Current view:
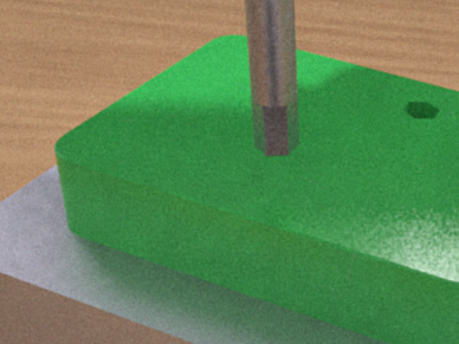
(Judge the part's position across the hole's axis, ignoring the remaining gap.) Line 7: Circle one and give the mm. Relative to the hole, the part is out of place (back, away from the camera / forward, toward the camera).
Forward, toward the camera, 32 mm

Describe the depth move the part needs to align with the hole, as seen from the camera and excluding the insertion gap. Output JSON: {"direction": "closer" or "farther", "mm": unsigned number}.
{"direction": "farther", "mm": 32}

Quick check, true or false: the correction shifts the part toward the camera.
False

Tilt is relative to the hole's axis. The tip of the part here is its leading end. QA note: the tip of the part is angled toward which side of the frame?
Right

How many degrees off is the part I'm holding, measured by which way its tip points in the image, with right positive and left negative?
3°

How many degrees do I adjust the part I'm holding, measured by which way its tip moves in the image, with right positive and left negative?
-3°

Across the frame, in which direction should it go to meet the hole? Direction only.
right
